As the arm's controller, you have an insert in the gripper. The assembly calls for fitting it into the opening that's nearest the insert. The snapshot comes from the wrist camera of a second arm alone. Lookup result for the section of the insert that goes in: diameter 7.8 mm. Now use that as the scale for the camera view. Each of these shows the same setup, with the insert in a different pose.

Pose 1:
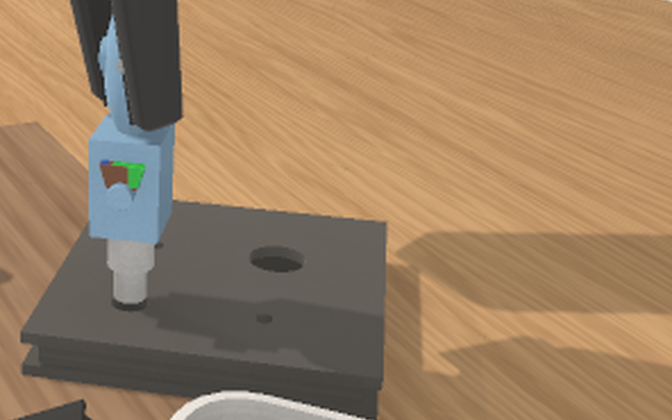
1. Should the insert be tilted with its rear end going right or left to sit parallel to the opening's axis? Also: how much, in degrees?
0 deg
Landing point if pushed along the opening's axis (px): [129, 302]

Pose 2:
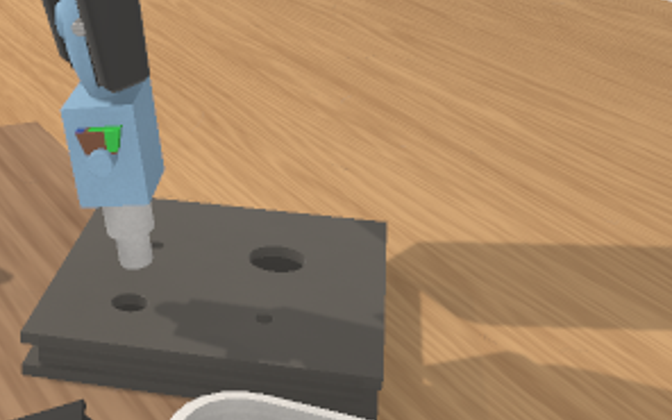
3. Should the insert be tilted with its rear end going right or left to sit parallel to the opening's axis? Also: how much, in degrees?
10 deg right
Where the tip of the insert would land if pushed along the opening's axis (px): [135, 303]

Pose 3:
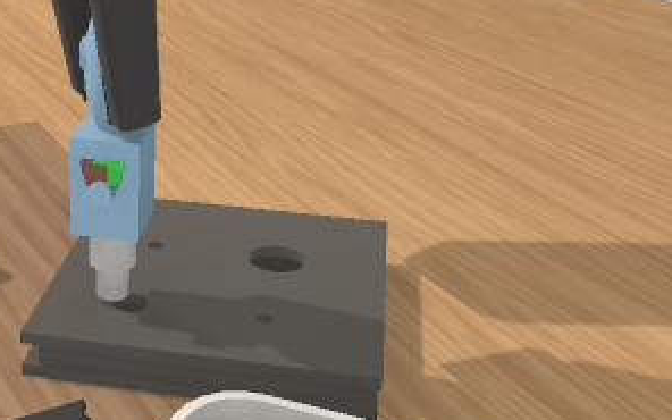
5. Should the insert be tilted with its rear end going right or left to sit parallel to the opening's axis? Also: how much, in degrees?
0 deg
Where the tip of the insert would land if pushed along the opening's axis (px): [112, 299]

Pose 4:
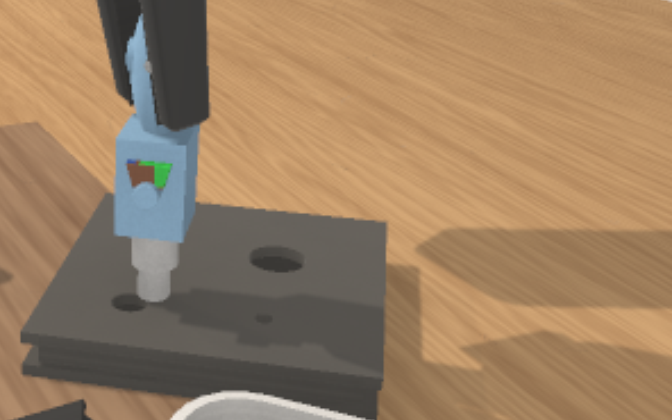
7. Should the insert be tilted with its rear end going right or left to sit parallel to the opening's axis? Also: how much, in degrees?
0 deg
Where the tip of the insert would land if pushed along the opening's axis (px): [153, 298]

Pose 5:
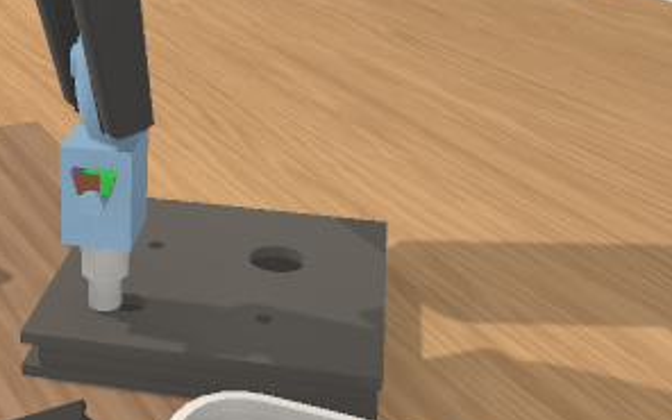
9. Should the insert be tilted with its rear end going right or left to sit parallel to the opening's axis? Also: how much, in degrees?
0 deg
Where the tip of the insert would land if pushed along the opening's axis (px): [104, 307]

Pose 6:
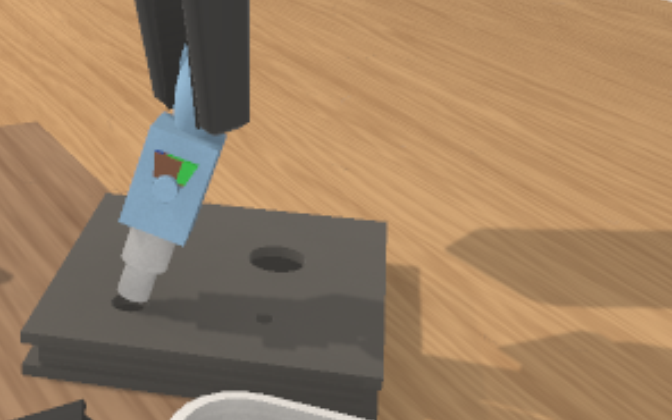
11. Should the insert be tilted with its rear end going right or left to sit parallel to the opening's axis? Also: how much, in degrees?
17 deg left
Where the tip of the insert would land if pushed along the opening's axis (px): [132, 304]

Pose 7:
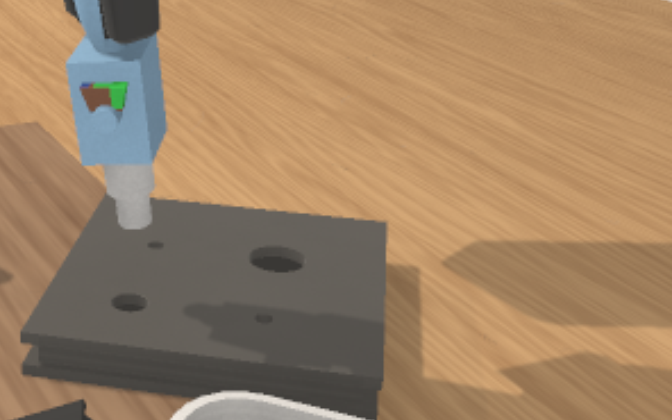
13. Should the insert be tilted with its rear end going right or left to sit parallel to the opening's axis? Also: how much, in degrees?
8 deg right
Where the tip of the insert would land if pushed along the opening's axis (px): [133, 300]

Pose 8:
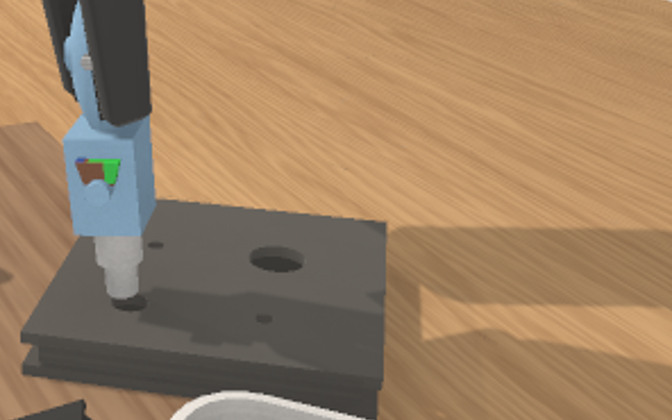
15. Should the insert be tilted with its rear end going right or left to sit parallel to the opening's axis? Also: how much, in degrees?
6 deg right
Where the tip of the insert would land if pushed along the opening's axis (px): [122, 297]
